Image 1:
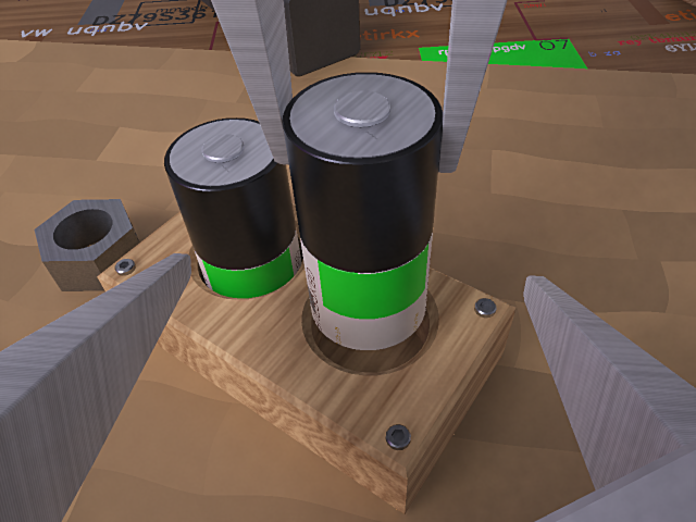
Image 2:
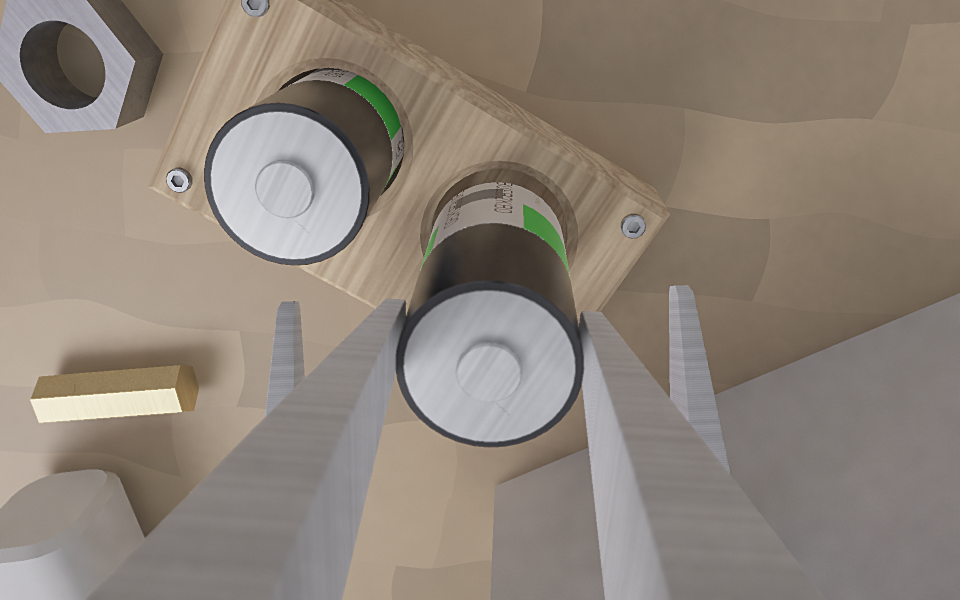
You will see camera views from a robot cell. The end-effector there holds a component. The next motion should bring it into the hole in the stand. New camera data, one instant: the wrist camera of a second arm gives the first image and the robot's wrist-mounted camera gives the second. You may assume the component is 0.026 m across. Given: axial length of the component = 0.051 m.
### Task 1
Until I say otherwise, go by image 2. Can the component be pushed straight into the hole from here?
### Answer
Yes. It's lined up and straight, so push it straight in.
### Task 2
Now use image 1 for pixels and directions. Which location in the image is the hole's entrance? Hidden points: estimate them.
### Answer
(369, 315)
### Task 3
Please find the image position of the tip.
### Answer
(368, 302)
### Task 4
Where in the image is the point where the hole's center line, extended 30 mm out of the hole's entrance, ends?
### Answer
(367, 222)
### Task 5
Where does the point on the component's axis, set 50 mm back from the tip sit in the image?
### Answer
(362, 112)
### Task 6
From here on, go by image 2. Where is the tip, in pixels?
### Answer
(496, 246)
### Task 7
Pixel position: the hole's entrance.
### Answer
(498, 238)
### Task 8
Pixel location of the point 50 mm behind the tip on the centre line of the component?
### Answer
(489, 369)
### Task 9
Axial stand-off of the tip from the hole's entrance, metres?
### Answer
0.005 m
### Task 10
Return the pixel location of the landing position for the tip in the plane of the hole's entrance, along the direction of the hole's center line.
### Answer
(497, 238)
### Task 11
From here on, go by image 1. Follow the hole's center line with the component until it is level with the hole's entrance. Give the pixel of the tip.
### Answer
(368, 315)
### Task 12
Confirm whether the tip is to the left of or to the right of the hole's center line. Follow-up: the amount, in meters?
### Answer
0.000 m
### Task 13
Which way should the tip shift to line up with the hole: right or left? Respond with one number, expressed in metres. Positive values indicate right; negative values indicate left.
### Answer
0.000
